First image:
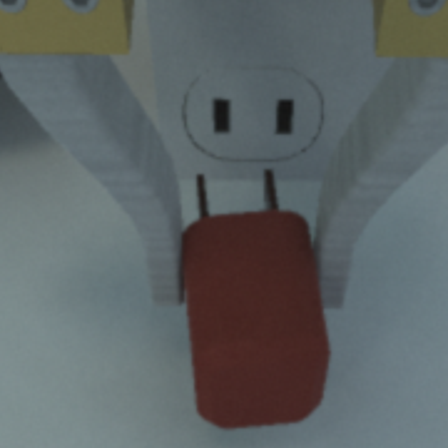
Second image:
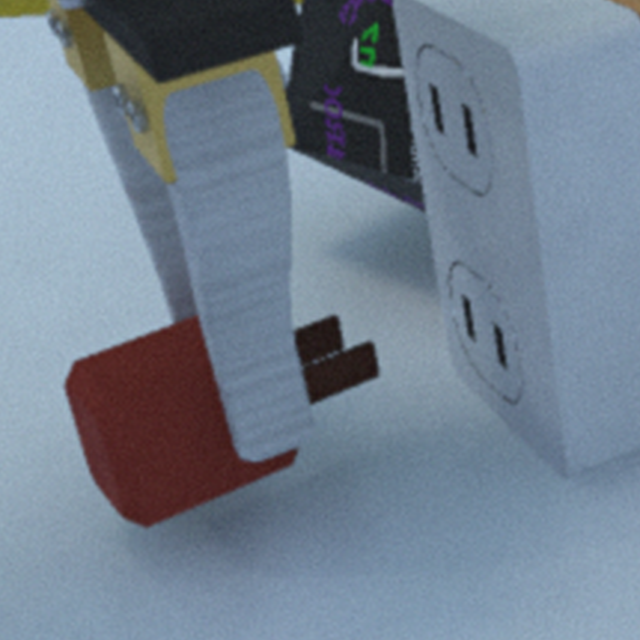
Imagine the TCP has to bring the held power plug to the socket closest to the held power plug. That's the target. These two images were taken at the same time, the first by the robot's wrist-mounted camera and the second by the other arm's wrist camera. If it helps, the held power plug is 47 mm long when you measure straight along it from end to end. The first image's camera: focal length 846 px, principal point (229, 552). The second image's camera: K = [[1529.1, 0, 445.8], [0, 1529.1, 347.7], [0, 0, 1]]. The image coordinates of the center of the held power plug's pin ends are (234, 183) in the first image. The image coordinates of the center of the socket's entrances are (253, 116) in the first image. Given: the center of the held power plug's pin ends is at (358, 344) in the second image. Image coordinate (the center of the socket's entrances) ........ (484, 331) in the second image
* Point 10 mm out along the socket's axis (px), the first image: (252, 154)
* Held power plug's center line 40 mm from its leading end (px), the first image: (258, 361)
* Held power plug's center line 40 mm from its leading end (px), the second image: (136, 433)
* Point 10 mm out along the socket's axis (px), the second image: (431, 350)
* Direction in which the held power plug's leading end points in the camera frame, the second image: [0.85, -0.35, 0.39]
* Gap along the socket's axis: 21.3 mm
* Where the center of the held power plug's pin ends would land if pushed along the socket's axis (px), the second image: (473, 305)
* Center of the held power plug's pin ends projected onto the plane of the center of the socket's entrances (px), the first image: (236, 100)
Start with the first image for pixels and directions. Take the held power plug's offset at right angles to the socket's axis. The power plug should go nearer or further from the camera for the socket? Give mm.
Further, 3.6 mm.
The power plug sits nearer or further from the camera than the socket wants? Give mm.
Nearer, 3.6 mm.
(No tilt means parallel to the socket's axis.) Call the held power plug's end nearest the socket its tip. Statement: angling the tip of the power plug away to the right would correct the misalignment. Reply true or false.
true
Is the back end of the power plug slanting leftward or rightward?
It slants rightward.
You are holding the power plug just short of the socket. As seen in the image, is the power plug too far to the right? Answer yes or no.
No
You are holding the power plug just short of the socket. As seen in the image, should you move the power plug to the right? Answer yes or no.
Yes
